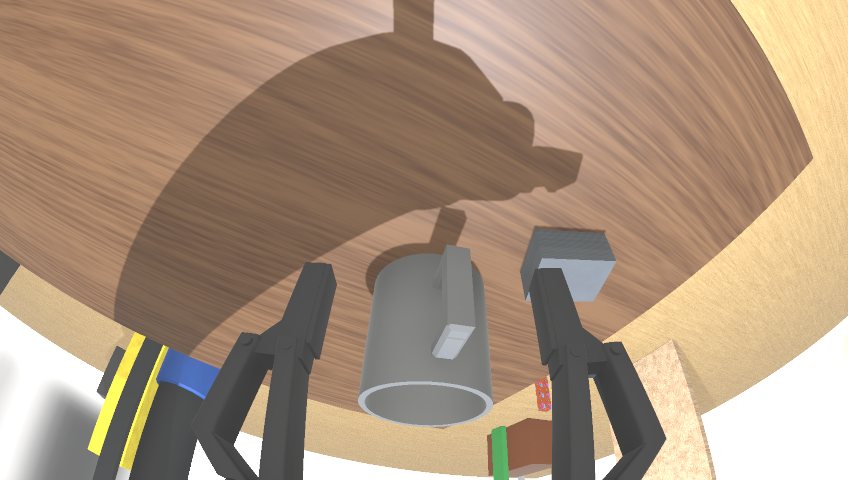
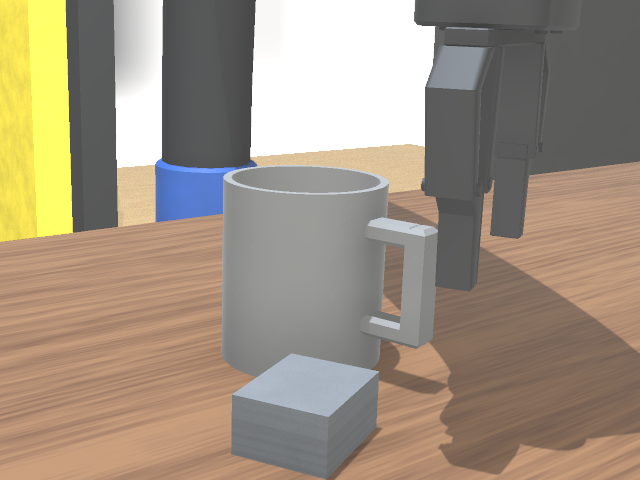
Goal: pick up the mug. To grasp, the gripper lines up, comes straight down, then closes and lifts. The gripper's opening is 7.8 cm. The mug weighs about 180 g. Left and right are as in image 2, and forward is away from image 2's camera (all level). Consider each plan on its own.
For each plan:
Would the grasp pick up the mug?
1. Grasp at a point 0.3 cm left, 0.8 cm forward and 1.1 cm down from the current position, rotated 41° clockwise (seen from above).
No
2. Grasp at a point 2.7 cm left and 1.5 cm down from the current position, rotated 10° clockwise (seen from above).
Yes
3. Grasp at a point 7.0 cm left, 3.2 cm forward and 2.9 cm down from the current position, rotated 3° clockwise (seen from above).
Yes
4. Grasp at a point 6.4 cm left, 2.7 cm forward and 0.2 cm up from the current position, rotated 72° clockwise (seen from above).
No
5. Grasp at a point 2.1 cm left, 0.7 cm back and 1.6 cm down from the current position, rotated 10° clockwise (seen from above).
Yes
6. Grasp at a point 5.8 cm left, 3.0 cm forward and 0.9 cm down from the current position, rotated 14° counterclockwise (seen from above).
Yes
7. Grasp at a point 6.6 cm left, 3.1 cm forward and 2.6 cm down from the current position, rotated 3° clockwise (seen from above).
Yes
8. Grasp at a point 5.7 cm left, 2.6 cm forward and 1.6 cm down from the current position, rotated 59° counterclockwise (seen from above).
No
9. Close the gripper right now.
No
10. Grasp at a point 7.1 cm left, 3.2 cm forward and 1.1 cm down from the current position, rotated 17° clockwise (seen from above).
Yes
